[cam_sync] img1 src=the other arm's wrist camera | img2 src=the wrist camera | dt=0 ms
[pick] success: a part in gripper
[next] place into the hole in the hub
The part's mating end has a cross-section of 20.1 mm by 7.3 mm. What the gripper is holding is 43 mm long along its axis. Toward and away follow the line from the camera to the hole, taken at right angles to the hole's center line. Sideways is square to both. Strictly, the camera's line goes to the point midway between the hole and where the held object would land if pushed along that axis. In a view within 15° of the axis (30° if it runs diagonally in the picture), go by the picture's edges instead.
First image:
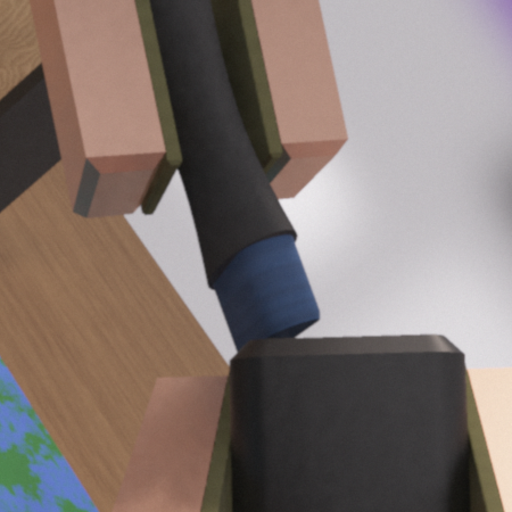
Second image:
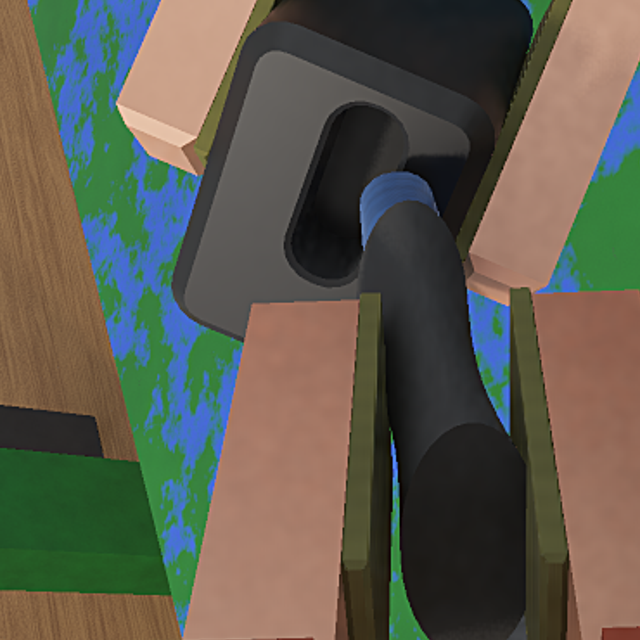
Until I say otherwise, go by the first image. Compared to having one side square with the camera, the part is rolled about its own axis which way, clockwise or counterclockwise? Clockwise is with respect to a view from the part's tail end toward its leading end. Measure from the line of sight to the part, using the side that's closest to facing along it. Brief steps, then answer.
Across its leading end, its midline runs from x=254, y=347 to x=302, y=332
Square to the camera, that would run from x=253, y=349 to x=304, y=330
So it's rolled about 20° counterclockwise
=> Counterclockwise

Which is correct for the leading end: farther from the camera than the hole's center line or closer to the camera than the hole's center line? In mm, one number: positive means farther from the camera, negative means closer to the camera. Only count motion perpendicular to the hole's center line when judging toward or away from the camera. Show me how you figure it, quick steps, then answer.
The first image: leading end at x=278, y=339, hole at x=335, y=349
The second image: leading end at x=398, y=255, hole at x=344, y=198
Let g be the gap along the axis, d the offset away from the first image's camera, and s the offset to the right in the first image
s ≈ -7.2 mm
In the first image it looks 1.4 mm out along the axis: 0.99 g - 0.12 d = 1.4
In the second image it looks 2.3 mm out along the axis: 0.46 g + 0.87 d + 0.16 s = 2.3
Solving: g = 1.8 mm, d = 3.0 mm
=> 3.0

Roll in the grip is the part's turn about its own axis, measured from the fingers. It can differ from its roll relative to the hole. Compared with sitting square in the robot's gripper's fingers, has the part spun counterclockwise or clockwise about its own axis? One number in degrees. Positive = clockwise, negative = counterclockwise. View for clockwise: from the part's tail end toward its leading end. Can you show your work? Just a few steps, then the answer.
Across its leading end, its midline runs from x=254, y=347 to x=302, y=332
Square in the fingers, that would run from x=254, y=347 to x=302, y=332
So it's rolled about 0°
=> 0

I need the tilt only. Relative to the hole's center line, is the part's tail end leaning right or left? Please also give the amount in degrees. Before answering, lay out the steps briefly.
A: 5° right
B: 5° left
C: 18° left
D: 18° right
Leading end at x=278, y=339
30 mm back along its center line: x=200, y=123
If it were straight, that would be at x=273, y=112
The difference has a component of 73.3 px left
At about 7.68 px/mm, that's 73.3 / 7.68 = 9.5 mm
Its tail end leans asin(9.5 / 30) = 18° that way, so its leading end points right
=> C

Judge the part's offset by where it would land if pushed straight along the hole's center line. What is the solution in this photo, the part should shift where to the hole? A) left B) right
B

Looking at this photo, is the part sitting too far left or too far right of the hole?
It's sitting too far left.

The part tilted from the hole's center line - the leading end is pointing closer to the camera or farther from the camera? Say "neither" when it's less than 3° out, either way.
neither

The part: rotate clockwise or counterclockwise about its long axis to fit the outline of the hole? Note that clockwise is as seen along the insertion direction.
Clockwise

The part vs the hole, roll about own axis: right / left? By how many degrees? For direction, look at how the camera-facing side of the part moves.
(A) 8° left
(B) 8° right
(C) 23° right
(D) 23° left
C
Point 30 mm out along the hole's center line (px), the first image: x=329, y=115
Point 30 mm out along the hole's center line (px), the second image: x=262, y=345
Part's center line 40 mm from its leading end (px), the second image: x=463, y=520
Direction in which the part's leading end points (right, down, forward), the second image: [-0.15, -0.57, 0.81]
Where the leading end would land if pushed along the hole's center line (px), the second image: x=401, y=247
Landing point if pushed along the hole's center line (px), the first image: x=279, y=353
